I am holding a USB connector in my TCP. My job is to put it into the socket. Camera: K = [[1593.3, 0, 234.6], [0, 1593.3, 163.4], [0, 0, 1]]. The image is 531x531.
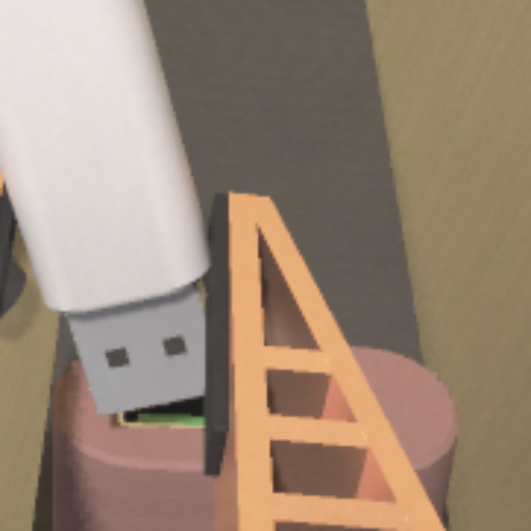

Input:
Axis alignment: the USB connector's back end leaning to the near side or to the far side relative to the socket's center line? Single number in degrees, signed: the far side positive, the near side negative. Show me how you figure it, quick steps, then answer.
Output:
If it were straight, the USB connector would be seen about 48° from end-on
It's seen about 60° from end-on
Its back end leans 60 - 48 = 12° to the far side, so its tip points to the near side
Answer: 12
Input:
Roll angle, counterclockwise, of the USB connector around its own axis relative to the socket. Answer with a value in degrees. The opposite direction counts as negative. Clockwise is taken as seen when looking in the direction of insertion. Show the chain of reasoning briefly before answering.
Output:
Across its tip, its midline runs from x=100, y=405 to x=226, y=379
Matched to the socket, that would run from x=100, y=405 to x=226, y=379
So it's rolled about 0°
Answer: 0
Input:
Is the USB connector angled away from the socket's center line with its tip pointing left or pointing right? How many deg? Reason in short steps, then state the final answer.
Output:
Tip at x=163, y=392
30 mm back along its center line: x=74, y=94
If it were straight, that would be at x=174, y=116
The difference has a component of 103.8 px left
At about 12.06 px/mm, that's 103.8 / 12.06 = 8.6 mm
Its back end leans asin(8.6 / 30) = 17° that way, so its tip points right
Answer: 17° right
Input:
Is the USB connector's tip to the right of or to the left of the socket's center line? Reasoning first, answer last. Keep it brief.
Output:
Tip at x=163, y=392, socket at x=187, y=407
Gap along the axis ≈ 5.8 mm
Pushed straight in, it lands at x=161, y=438
Its miss has a component of 24.8 px left
Scale that way ≈ 10.53 px/mm
Offset = 24.8 / 10.53 = 2.4 mm
Answer: Left
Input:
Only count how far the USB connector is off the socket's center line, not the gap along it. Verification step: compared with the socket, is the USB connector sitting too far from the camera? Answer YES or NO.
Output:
NO
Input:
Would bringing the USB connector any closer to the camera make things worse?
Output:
Yes
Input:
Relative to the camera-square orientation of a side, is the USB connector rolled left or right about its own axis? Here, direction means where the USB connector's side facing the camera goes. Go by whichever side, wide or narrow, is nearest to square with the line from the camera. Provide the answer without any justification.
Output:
Left
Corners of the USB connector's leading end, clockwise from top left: x=102, y=392, x=227, y=367, x=226, y=392, x=98, y=418
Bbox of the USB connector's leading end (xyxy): [98, 367, 227, 418]
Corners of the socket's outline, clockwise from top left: x=125, y=388, x=250, y=393, x=251, y=427, x=122, y=422
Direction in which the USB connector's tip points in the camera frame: [0.23, 0.89, 0.38]
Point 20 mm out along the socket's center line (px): x=196, y=241
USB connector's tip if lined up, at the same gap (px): x=190, y=362
